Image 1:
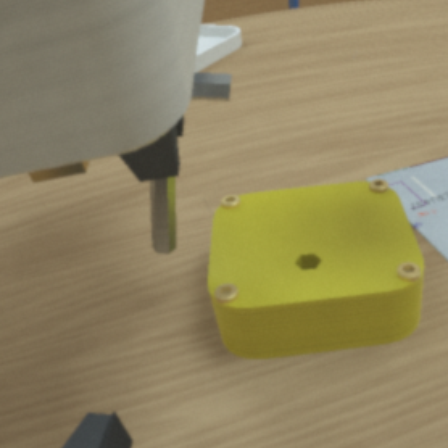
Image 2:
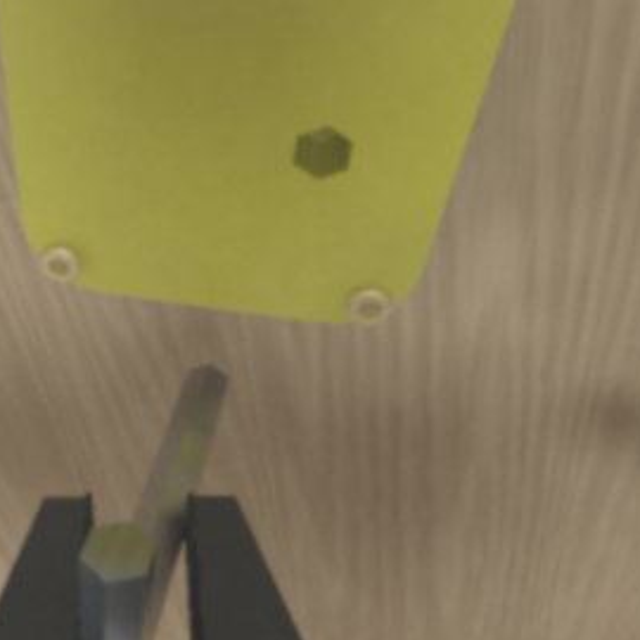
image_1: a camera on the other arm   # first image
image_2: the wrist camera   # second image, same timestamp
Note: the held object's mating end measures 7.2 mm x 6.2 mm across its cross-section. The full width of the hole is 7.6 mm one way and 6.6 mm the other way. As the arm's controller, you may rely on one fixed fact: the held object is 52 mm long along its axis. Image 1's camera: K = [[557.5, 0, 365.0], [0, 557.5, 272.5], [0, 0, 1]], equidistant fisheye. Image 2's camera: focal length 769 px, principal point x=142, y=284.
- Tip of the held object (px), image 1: x=164, y=248
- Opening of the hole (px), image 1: x=308, y=261
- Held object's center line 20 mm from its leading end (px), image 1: x=162, y=186
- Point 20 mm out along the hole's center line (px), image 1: x=302, y=200
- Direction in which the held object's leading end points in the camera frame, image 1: [-0.16, 0.82, 0.55]
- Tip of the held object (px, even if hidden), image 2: x=208, y=380
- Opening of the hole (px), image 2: x=322, y=153
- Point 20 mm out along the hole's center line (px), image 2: x=318, y=261
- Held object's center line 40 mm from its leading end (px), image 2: x=136, y=594
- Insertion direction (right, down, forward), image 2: [0.19, -0.66, 0.73]
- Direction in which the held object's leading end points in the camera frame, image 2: [0.27, -0.49, 0.83]
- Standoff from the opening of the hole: 2 mm
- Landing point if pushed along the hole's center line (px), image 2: x=210, y=369
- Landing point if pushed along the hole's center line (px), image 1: x=166, y=255
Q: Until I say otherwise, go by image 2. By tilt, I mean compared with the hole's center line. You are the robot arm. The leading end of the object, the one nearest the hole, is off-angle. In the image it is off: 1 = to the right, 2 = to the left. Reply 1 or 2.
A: 1
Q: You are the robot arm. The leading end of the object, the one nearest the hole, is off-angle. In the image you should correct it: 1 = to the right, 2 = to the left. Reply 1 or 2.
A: 2
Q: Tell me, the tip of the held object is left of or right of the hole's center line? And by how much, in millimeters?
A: Left, 11 mm
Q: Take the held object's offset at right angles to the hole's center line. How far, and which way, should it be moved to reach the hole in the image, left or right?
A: 11 mm right
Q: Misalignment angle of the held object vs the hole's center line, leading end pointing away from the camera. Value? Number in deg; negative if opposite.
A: 11
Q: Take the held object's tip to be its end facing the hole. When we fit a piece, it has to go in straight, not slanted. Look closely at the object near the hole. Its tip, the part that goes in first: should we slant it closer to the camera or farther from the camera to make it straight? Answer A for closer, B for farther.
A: A
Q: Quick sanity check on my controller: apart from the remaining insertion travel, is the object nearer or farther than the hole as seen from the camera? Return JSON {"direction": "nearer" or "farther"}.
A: {"direction": "farther"}
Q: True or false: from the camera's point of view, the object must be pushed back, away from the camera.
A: False
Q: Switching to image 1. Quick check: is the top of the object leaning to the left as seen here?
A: No.
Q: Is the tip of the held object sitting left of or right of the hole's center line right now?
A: Left
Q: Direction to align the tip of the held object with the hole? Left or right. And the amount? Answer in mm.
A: Right, 39 mm
